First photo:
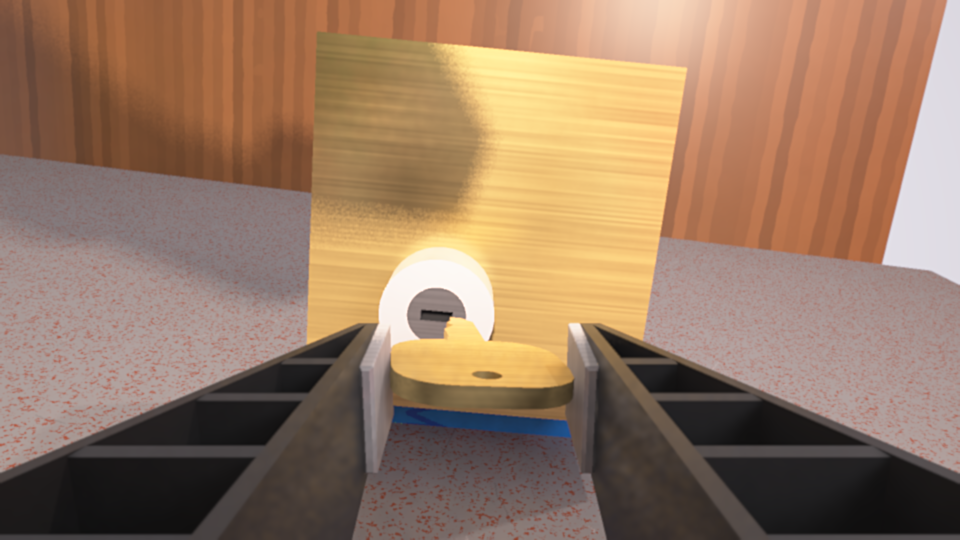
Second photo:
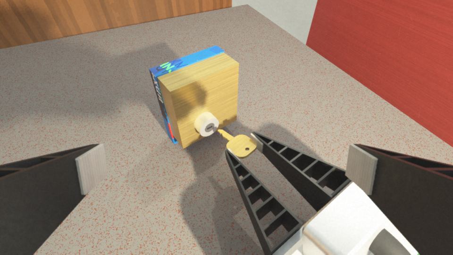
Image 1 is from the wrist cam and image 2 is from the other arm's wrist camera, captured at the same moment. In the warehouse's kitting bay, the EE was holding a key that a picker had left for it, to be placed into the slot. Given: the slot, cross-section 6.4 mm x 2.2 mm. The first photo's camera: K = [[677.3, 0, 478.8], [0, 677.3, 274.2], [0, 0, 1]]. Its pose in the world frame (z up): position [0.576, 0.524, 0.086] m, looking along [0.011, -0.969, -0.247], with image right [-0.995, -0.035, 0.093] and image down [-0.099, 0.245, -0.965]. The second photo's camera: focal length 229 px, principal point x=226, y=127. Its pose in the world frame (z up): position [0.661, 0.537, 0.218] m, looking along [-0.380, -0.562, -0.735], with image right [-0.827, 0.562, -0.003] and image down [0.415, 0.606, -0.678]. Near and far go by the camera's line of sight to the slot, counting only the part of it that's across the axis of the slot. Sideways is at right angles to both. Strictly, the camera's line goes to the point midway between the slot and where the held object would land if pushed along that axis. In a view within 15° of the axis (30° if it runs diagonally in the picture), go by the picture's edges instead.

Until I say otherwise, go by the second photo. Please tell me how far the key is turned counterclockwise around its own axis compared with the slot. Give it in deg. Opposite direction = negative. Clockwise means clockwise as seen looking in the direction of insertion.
1
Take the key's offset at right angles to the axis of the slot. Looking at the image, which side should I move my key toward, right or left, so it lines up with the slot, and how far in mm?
Left, 4.4 mm
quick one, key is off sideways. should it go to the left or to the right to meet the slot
to the left
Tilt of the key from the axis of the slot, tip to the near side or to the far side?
far side
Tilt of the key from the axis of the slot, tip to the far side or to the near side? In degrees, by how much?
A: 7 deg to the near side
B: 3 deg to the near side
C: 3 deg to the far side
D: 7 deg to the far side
C
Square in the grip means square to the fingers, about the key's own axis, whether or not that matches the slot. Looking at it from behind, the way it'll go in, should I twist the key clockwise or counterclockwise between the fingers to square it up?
counterclockwise
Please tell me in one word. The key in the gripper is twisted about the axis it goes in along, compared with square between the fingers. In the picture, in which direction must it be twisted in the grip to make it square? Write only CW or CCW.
CCW
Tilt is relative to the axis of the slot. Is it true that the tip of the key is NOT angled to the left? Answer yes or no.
no
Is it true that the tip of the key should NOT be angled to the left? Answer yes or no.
yes
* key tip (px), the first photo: x=454, y=322
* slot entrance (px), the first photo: x=436, y=315
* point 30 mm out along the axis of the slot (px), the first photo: x=424, y=374
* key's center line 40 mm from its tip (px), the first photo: x=486, y=386
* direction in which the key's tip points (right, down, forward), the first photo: [-0.14, -0.13, 0.98]
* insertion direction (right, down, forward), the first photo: [0.00, -0.25, 0.97]
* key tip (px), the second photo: x=218, y=130
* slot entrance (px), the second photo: x=209, y=127
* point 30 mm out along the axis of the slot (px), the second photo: x=226, y=146
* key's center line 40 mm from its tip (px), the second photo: x=247, y=150
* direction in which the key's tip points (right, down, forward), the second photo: [-0.68, -0.44, 0.58]
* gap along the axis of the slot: 10.3 mm
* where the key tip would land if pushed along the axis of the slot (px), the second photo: x=212, y=124
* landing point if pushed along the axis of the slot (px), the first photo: x=456, y=306
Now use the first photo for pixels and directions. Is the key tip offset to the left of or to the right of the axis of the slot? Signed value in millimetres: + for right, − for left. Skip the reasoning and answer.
3.6
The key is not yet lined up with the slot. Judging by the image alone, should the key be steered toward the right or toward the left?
Toward the left
